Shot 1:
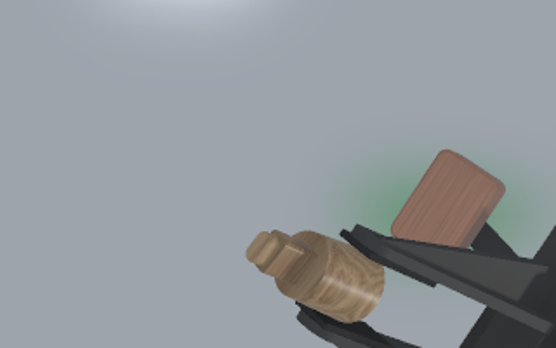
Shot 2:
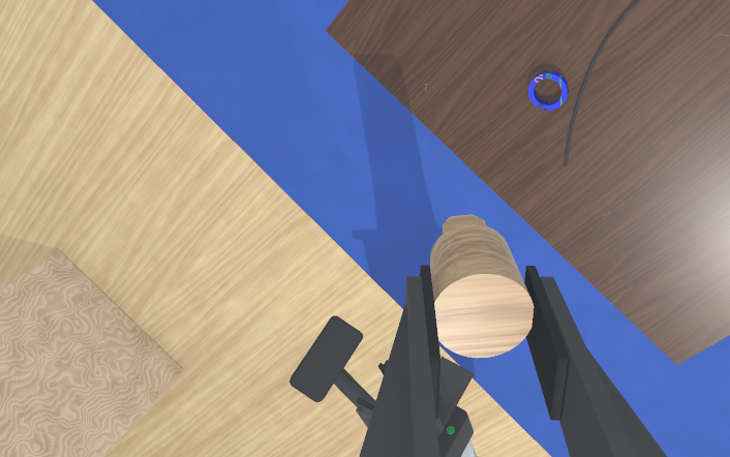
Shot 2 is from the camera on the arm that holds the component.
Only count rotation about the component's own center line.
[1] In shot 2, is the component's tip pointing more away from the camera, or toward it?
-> Away
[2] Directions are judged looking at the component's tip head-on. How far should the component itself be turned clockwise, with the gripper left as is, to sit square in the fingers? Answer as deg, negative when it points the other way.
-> -6
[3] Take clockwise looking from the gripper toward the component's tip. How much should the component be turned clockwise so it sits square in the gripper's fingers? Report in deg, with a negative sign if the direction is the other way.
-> 6
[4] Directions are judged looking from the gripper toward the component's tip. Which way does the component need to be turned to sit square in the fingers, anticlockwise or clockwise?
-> Clockwise
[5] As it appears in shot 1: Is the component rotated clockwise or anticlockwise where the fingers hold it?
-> Clockwise
